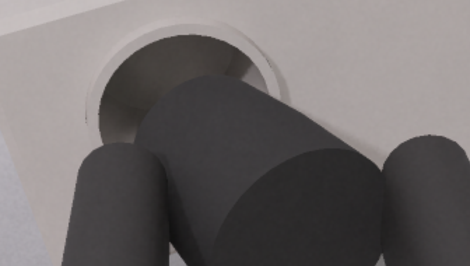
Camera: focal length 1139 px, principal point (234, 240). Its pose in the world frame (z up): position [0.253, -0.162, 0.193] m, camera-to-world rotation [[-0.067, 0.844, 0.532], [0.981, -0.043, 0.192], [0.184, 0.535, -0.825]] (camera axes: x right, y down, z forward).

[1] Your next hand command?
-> Tilt the gripped component's back end 17 degrees left and 6 degrees closer to the camera, pivoting on its leading end. Move the gripped component 1 mm left and 1 mm closer to the camera. Then slide it straight in.
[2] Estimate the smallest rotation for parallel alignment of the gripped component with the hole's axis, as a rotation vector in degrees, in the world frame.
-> [18, 0, 0]
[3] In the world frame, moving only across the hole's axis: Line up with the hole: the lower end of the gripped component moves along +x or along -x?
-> -x
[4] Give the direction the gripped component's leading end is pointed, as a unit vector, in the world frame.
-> [0.00, -0.31, -0.95]
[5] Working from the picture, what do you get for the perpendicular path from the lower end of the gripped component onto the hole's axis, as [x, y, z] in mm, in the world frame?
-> [-0.9, -1.2, 0.0]
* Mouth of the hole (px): (185, 116)
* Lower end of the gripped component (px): (201, 145)
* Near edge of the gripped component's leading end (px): (182, 82)
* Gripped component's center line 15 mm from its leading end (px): (256, 198)
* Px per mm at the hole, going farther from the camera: 6.4
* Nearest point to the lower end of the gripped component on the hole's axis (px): (193, 139)
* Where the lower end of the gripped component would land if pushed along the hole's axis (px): (193, 122)
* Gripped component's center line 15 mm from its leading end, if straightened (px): (221, 202)
